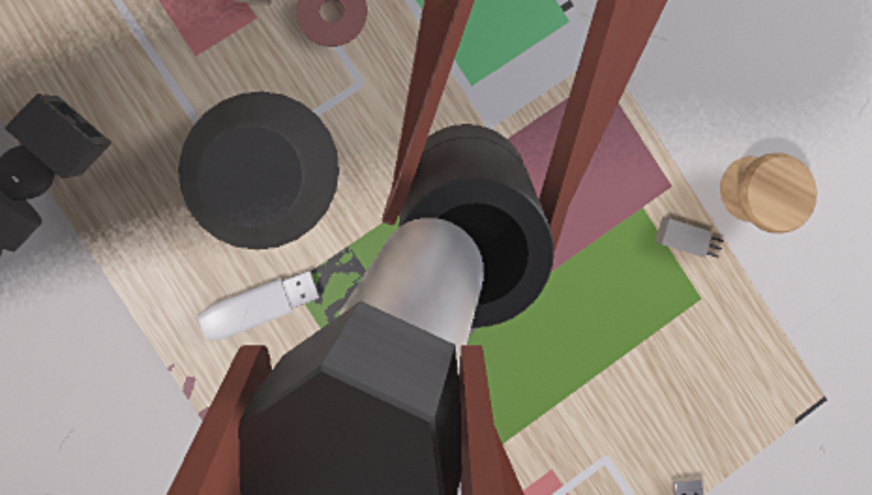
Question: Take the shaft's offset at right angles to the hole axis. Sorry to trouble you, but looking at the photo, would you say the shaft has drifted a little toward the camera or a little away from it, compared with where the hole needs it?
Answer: toward

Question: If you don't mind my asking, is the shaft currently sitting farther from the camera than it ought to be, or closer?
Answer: closer

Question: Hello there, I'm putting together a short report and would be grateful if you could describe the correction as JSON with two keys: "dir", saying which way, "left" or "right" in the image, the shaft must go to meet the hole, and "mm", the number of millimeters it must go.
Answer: {"dir": "right", "mm": 8.8}

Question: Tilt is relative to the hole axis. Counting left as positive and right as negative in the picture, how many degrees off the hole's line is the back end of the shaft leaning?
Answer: 8°

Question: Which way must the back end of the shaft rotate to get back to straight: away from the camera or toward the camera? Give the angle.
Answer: Away from the camera, 3°

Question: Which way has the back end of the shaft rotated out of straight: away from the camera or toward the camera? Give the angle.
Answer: Toward the camera, 3°
